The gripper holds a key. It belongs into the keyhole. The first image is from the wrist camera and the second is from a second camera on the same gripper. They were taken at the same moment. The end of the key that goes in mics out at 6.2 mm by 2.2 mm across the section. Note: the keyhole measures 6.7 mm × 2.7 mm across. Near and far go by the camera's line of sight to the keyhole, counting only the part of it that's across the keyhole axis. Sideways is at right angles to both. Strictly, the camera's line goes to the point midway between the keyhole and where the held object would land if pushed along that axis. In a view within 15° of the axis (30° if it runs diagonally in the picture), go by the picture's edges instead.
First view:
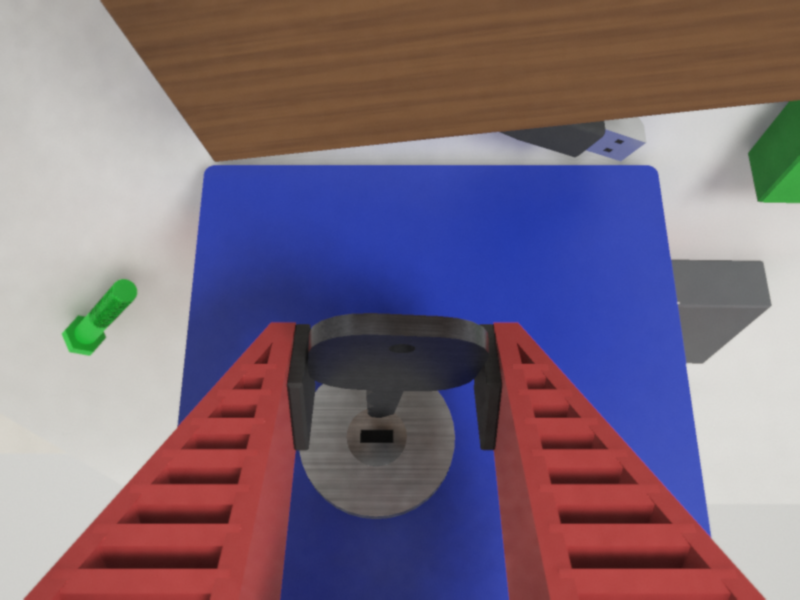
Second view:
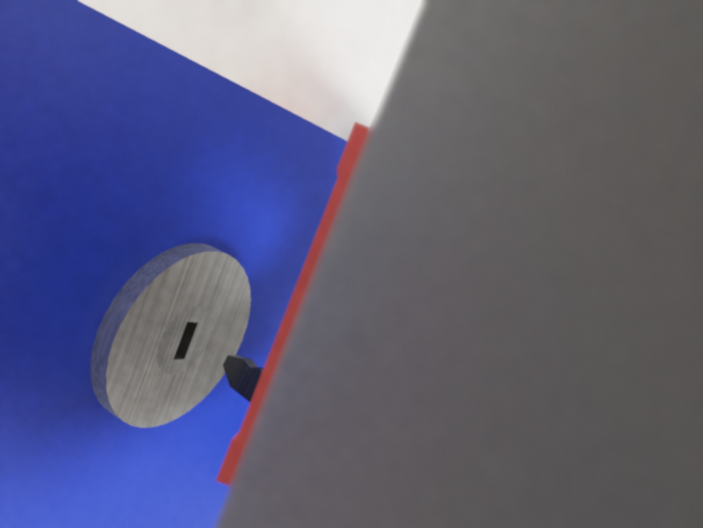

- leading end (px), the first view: [376, 412]
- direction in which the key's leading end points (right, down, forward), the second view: [-0.76, -0.48, 0.44]
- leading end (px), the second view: [229, 360]
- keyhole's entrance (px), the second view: [185, 340]
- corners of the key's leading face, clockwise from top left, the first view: [371, 406], [381, 406], [381, 417], [371, 417]
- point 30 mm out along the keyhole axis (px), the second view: [330, 427]
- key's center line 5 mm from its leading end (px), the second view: [250, 376]
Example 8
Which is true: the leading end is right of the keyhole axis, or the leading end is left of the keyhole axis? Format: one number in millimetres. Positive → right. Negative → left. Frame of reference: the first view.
0.1
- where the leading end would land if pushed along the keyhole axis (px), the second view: [197, 341]
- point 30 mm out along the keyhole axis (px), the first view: [373, 394]
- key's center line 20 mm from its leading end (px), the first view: [386, 382]
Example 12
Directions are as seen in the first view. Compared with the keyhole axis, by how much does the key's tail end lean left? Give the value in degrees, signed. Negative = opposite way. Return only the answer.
-6
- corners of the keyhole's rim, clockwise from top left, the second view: [187, 322], [197, 322], [184, 359], [173, 359]
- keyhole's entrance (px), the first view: [376, 436]
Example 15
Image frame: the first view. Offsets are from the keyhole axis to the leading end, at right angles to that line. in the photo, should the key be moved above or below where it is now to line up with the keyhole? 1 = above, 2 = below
2
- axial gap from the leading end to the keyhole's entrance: 7.4 mm
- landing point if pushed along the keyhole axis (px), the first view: [377, 421]
